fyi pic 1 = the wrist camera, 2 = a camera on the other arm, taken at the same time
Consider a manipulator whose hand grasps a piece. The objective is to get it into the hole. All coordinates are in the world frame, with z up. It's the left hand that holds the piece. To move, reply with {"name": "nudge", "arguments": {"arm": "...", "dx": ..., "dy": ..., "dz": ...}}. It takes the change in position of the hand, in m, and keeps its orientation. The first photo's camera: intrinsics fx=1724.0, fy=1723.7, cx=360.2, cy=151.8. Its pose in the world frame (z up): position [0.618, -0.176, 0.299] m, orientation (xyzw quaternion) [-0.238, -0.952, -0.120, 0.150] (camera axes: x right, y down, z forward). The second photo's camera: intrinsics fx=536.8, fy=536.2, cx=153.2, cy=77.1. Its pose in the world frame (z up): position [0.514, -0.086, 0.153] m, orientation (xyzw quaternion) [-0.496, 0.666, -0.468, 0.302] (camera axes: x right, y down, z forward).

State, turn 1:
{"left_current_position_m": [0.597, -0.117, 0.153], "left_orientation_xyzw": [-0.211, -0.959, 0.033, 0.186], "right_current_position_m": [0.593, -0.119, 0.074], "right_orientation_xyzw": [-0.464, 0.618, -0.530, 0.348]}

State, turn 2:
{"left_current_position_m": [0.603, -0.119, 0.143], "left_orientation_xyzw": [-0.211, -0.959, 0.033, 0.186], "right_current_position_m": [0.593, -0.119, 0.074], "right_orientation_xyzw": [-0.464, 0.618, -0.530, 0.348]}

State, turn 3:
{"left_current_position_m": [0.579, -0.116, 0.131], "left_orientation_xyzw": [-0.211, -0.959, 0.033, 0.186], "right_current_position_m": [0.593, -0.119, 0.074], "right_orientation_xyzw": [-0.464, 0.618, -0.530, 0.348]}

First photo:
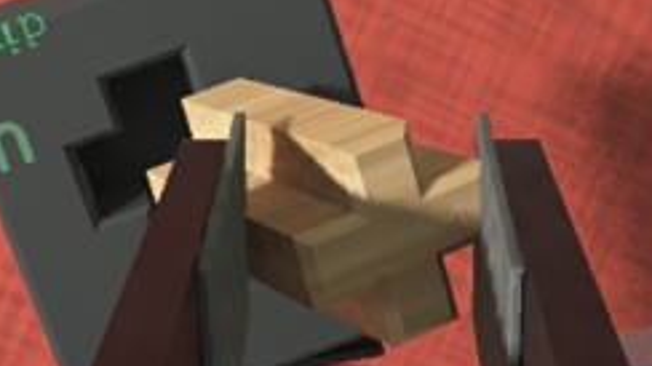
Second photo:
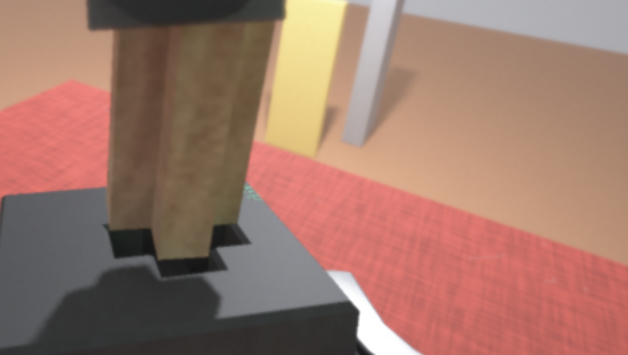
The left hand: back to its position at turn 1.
{"name": "nudge", "arguments": {"arm": "left", "dx": 0.018, "dy": -0.001, "dz": 0.022}}
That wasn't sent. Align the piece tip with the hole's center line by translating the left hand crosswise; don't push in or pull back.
{"name": "nudge", "arguments": {"arm": "left", "dx": 0.005, "dy": -0.003, "dz": -0.001}}
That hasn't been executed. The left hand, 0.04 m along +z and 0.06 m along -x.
{"name": "nudge", "arguments": {"arm": "left", "dx": -0.060, "dy": 0.000, "dz": 0.040}}
